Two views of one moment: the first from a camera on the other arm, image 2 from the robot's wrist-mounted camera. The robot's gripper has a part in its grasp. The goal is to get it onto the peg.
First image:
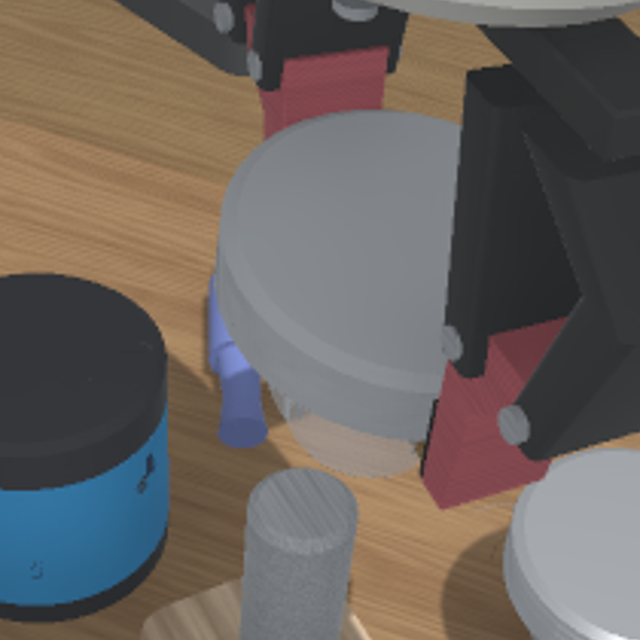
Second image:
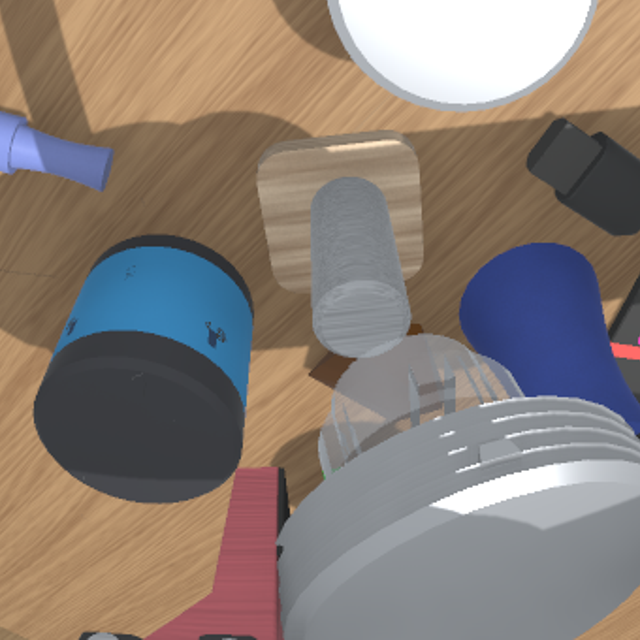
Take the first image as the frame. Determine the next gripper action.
Tilt the part's rear end 5° to the left and 8° further from the camera, pivoting on its leading end. Move the part 8.6 mm to the left and 2.0 mm further from the camera. Then push it straight on.

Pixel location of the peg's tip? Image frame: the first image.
[304, 503]

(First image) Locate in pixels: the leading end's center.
[362, 412]

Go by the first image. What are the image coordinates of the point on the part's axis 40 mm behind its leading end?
[407, 259]

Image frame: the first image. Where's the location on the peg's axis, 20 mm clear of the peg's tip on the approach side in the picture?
[311, 432]

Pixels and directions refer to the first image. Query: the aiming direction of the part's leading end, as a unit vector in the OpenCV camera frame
[-0.21, 0.59, 0.78]

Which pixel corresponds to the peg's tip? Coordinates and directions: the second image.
[362, 326]

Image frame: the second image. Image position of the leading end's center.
[407, 394]

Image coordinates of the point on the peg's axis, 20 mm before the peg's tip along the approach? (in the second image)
[369, 388]

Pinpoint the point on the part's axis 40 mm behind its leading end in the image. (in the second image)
[482, 575]

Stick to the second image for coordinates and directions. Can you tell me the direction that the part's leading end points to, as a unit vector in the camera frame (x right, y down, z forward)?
[-0.21, -0.43, 0.88]

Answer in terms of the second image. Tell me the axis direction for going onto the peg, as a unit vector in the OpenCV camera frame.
[-0.05, -0.45, 0.89]

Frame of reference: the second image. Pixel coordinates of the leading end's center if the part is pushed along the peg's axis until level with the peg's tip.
[390, 300]

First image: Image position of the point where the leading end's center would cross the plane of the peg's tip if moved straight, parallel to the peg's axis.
[347, 516]
